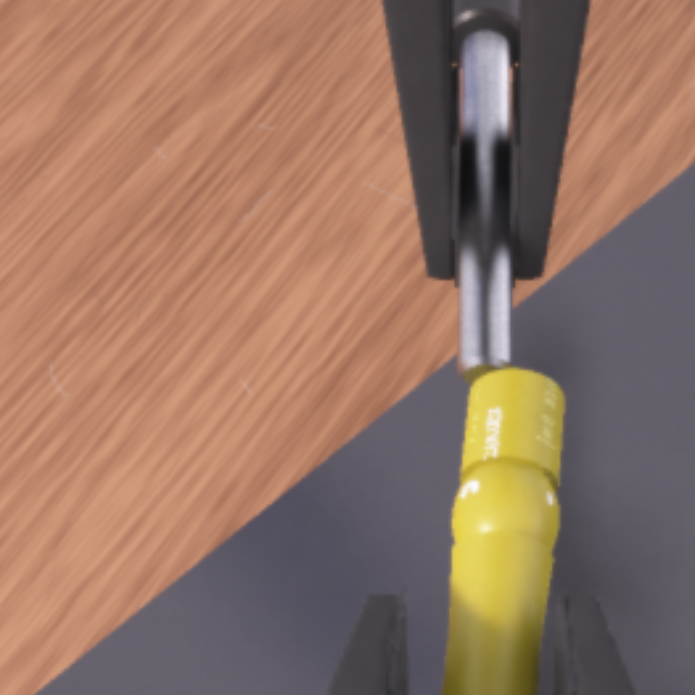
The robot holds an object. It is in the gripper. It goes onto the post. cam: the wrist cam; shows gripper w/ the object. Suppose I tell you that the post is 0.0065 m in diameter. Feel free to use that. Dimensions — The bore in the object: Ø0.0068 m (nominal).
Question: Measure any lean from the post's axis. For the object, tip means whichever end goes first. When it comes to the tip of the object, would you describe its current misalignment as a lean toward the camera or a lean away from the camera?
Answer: Away

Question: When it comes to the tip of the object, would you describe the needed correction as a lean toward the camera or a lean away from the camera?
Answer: Toward

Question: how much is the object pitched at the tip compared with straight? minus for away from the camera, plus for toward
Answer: -4°

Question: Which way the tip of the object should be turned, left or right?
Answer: It should be turned to the left.

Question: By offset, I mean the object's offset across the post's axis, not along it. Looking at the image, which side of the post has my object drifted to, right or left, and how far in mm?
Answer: Right, 4 mm

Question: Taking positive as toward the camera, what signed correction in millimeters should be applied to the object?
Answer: +3 mm
